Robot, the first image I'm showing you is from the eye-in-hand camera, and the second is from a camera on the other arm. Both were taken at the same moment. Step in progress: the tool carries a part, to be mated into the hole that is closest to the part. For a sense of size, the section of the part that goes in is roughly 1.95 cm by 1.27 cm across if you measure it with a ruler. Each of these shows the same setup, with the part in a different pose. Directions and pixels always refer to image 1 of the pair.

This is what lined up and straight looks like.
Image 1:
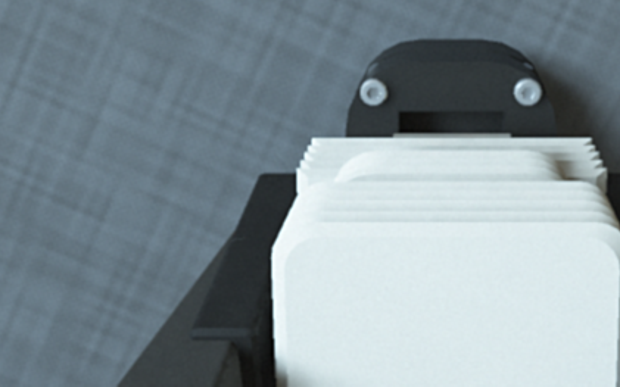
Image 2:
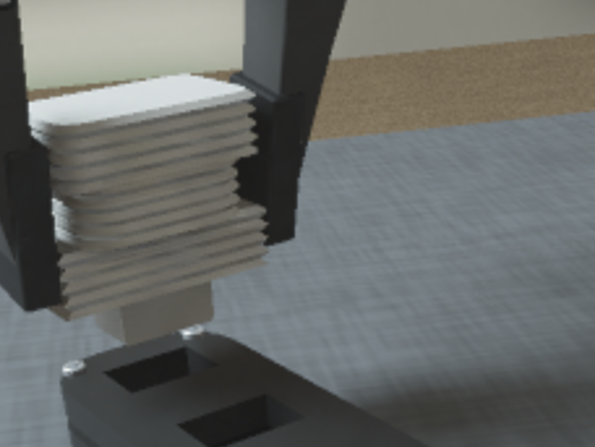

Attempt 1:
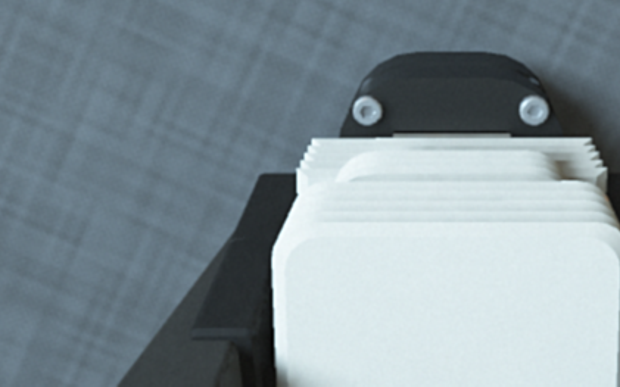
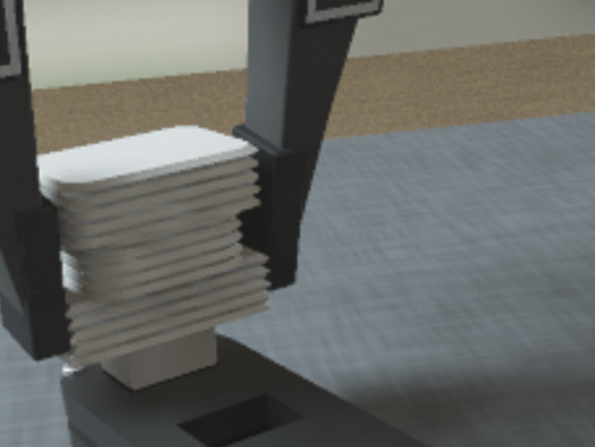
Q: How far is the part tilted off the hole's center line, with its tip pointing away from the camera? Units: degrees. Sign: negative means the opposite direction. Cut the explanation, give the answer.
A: 0.0

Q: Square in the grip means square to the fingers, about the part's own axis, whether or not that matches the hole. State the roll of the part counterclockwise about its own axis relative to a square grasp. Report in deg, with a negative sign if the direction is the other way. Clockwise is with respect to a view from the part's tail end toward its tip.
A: 0.0

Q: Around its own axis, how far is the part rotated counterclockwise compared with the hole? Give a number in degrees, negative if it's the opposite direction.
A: 0.0

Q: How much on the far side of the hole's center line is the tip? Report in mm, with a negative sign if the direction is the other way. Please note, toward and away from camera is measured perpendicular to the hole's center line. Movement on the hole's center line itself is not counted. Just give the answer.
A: 0.0
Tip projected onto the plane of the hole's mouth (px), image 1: (451,166)

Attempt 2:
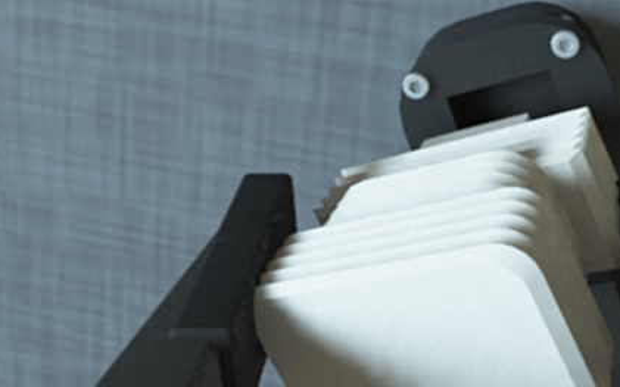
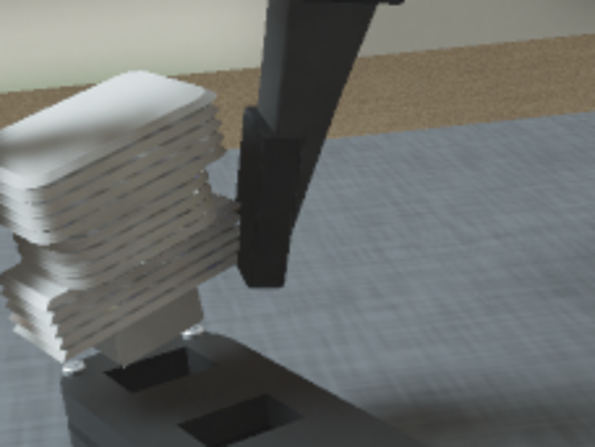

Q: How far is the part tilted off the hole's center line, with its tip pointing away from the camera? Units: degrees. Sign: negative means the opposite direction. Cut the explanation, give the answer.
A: -8.2

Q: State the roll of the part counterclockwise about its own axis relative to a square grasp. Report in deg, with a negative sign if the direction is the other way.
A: 25.2

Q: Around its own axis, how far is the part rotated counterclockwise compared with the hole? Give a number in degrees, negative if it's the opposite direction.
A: 5.0

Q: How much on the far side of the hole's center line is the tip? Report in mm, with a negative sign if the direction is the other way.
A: 3.7
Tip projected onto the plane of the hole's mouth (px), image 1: (494,132)
